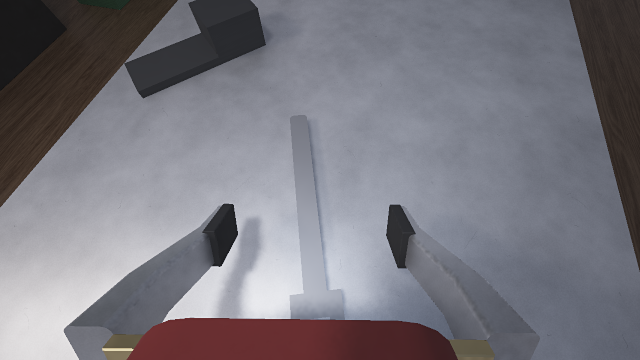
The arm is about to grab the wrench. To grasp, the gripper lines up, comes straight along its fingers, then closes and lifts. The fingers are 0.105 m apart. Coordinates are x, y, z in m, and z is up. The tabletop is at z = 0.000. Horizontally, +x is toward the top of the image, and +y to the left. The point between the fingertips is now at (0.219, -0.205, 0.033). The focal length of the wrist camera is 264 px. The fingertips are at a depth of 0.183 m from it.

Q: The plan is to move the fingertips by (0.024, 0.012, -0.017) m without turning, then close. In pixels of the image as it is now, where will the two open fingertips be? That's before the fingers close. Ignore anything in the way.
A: (232, 198) and (364, 198)

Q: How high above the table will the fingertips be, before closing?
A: 0.016 m

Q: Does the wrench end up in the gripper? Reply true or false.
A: true

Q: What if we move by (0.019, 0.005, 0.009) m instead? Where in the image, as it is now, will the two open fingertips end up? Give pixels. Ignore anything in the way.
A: (228, 189) and (379, 189)

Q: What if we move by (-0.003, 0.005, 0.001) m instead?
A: (227, 223) and (380, 224)
